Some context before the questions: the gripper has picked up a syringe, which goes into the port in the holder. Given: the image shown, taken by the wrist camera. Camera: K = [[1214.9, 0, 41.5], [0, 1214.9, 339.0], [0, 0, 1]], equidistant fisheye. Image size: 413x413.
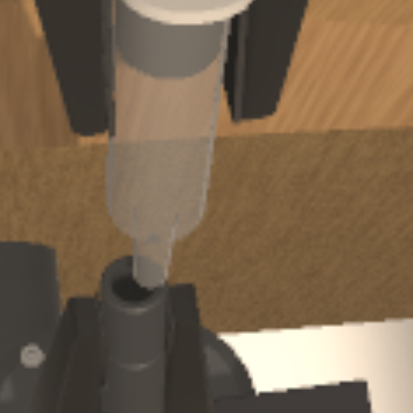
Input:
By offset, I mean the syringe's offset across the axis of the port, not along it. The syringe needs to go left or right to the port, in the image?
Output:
Left
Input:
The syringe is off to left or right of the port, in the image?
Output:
Right
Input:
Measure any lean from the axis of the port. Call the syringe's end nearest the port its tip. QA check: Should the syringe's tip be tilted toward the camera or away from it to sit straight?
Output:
The tip should be tilted 2° toward the camera.
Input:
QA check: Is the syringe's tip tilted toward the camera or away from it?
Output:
The tip is tilted 2° away from the camera.
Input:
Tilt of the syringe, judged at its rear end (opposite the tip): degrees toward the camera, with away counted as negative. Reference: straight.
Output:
2°
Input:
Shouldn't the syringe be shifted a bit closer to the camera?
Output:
Yes
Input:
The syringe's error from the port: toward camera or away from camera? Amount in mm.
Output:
Away from camera, 0.9 mm.
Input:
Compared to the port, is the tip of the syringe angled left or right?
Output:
Left.
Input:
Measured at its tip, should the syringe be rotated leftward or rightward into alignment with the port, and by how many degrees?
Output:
Rightward, 2°
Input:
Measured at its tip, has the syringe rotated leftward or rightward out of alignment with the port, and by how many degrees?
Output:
Leftward, 2°
